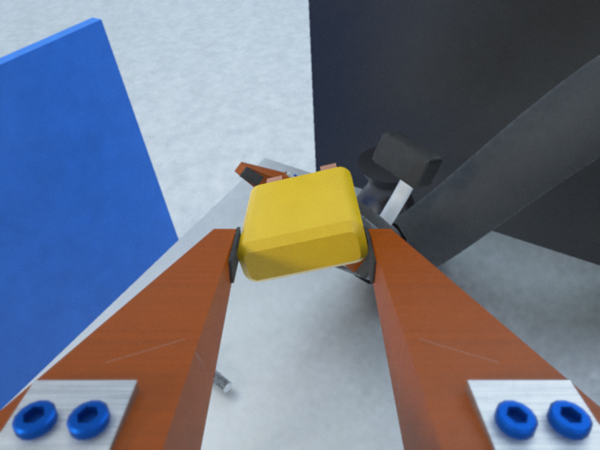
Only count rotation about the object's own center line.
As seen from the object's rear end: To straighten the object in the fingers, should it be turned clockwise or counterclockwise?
Clockwise

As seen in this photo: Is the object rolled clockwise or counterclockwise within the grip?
Counterclockwise

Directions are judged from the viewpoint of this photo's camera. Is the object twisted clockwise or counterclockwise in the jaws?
Counterclockwise
